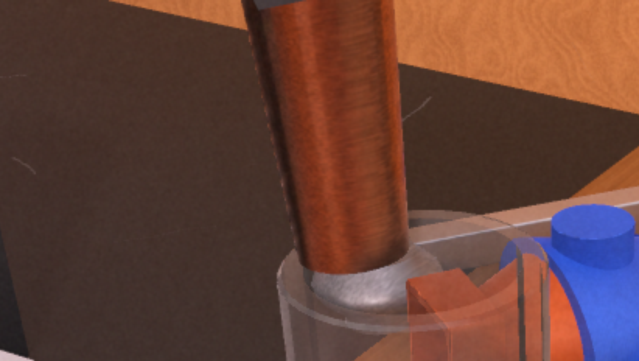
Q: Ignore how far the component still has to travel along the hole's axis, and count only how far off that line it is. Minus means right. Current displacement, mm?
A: 5 mm
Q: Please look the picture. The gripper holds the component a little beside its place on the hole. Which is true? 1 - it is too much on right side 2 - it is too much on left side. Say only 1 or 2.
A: 2
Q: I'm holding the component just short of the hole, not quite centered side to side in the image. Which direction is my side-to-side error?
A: Leftward.
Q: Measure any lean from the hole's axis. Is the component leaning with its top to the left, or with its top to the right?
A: Top to the left
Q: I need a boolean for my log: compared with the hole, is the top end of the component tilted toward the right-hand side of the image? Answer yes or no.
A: no
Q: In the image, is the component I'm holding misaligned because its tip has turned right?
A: Yes
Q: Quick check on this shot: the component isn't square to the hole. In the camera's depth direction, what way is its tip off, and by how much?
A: Toward the camera, 1.6°
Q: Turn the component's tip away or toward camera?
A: away
